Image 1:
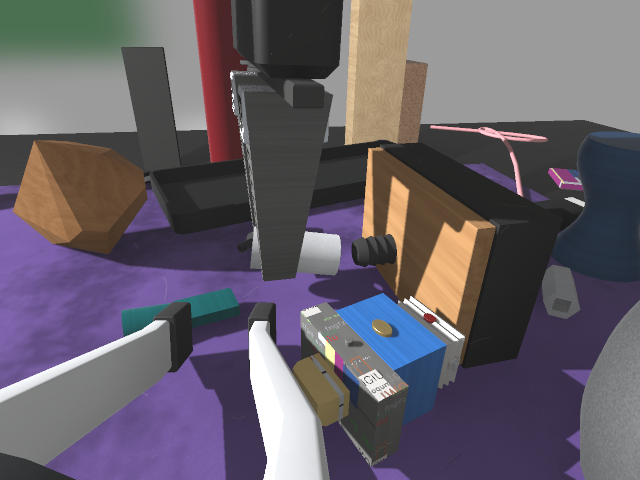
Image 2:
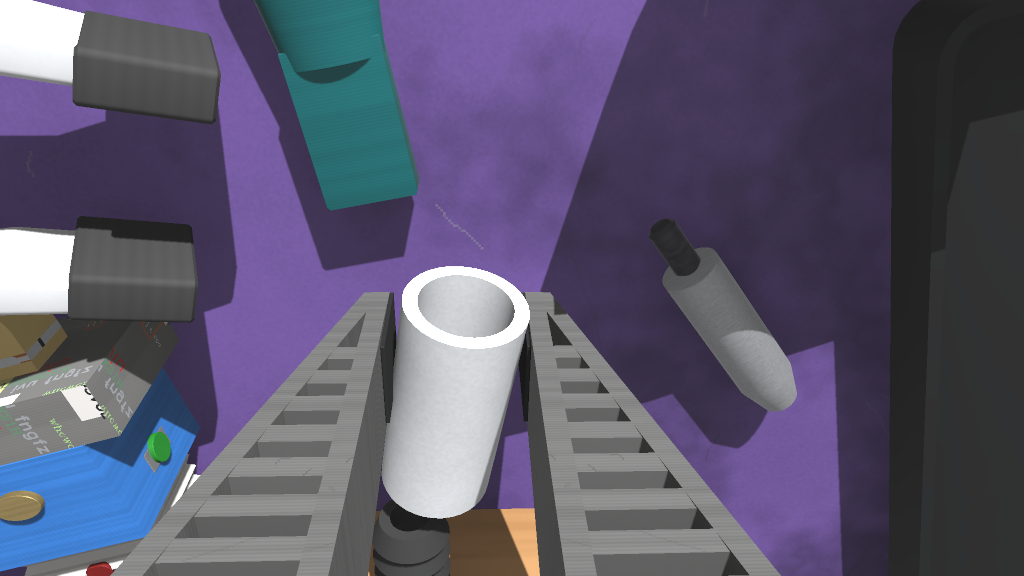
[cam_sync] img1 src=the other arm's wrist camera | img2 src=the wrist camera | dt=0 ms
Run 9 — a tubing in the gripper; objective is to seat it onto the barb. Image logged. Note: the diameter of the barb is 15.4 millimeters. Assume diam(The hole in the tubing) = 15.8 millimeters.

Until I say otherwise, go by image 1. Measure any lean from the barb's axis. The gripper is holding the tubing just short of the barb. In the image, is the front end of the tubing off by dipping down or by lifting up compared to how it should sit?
down
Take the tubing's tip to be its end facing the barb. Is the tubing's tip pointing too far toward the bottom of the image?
Yes
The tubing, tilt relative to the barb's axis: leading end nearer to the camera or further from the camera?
nearer
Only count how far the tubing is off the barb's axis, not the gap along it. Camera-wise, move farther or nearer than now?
Nearer
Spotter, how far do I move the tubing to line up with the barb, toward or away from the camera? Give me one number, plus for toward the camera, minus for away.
+5.9 mm
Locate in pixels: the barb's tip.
[355, 252]
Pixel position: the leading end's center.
[336, 255]
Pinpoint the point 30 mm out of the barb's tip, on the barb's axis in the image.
[295, 259]
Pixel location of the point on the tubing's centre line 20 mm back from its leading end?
[297, 251]
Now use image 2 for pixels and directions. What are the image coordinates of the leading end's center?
[435, 473]
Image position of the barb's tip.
[409, 516]
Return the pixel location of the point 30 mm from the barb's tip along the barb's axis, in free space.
[403, 391]
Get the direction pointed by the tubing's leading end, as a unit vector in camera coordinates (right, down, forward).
[-0.18, 0.78, 0.59]
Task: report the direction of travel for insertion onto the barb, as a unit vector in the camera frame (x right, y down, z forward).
[-0.02, 0.87, 0.48]
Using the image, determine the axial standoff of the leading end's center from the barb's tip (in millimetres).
8.0
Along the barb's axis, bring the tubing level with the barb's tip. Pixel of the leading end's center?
[436, 504]
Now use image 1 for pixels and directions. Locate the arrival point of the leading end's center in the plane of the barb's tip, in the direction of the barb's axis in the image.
[351, 253]
